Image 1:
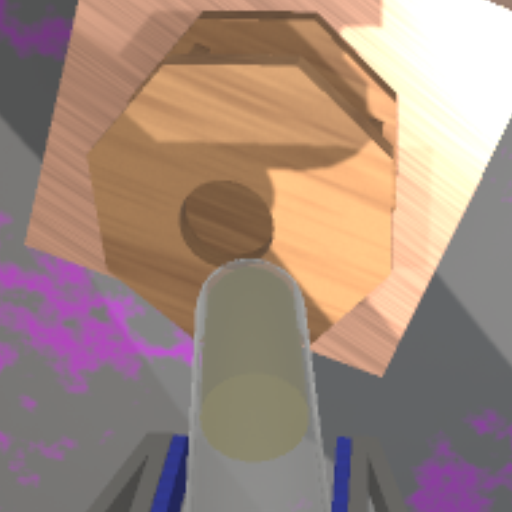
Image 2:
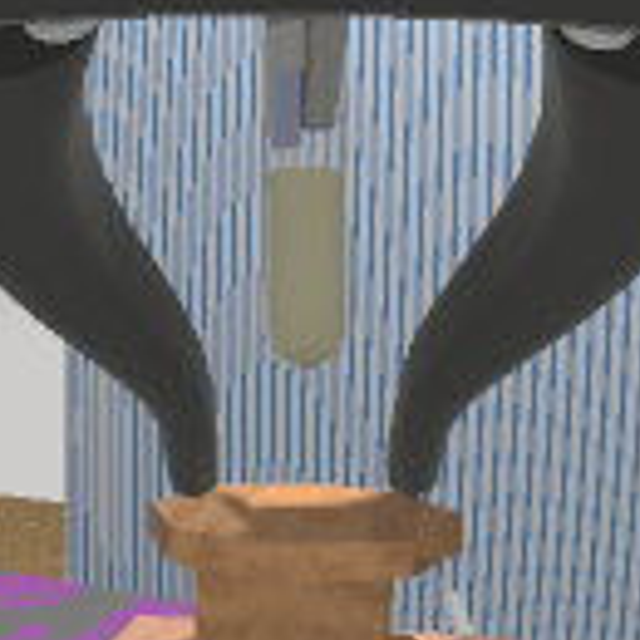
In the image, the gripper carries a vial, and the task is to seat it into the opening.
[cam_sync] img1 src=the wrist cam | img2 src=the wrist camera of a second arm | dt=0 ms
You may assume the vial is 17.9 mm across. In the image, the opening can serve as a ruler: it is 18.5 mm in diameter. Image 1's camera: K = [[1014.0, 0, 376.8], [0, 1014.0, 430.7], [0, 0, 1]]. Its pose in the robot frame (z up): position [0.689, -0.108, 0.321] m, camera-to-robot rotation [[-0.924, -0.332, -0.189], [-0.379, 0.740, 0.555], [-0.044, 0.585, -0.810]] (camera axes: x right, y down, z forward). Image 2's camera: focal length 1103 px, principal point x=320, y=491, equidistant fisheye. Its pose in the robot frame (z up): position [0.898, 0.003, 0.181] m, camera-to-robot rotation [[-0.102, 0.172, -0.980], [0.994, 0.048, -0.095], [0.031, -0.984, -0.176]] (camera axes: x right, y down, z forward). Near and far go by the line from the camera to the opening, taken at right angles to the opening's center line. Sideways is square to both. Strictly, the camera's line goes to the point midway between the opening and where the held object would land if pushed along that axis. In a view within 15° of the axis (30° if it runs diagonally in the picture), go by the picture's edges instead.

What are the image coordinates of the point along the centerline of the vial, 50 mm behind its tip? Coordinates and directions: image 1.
x=256, y=467
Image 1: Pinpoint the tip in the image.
x=250, y=288
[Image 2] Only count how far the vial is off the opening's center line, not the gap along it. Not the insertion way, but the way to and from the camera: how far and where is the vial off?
8.0 mm too far from the camera
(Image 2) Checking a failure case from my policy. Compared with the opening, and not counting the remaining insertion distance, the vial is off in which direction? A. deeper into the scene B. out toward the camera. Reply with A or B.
A
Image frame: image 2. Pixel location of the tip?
x=307, y=369
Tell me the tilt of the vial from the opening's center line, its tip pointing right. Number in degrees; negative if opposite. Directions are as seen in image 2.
2
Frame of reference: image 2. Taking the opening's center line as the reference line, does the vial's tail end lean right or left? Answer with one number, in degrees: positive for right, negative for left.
-2
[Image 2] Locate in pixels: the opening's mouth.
x=320, y=513
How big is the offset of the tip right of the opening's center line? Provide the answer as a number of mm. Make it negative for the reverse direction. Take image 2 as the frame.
-3.3
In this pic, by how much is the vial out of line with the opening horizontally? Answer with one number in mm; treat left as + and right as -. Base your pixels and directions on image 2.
+3.3 mm
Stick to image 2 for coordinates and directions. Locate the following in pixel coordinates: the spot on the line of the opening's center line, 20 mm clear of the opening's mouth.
x=323, y=409
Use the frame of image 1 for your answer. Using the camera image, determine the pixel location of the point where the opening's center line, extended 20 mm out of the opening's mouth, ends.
x=208, y=273
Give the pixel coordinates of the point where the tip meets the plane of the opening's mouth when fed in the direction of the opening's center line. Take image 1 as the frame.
x=270, y=222
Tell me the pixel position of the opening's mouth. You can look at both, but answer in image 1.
x=226, y=225
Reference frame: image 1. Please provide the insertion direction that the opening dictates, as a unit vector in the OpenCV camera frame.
[0.04, -0.58, 0.81]
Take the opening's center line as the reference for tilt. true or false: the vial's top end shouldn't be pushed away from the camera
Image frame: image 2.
true
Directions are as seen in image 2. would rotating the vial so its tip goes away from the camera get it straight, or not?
yes
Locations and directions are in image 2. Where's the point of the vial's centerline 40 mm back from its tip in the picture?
x=305, y=171
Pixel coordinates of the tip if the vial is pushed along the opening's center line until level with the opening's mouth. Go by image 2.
x=303, y=504
